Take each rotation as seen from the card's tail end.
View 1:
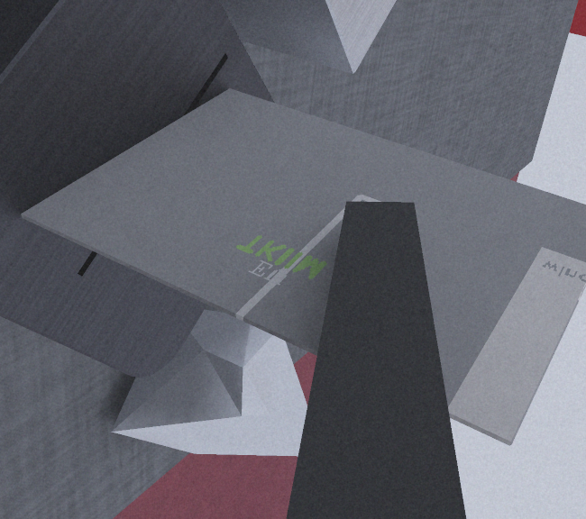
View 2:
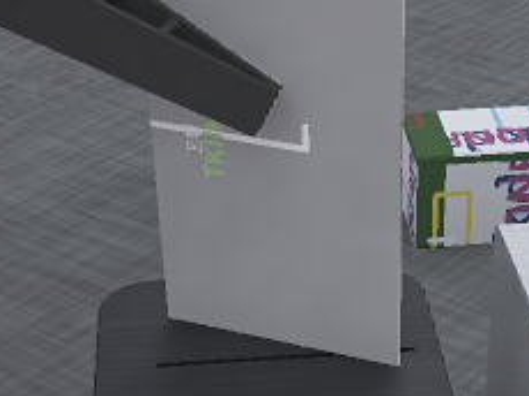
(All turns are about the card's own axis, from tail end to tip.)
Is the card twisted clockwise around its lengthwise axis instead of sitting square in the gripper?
Yes

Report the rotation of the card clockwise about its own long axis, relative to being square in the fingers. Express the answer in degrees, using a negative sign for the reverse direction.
4
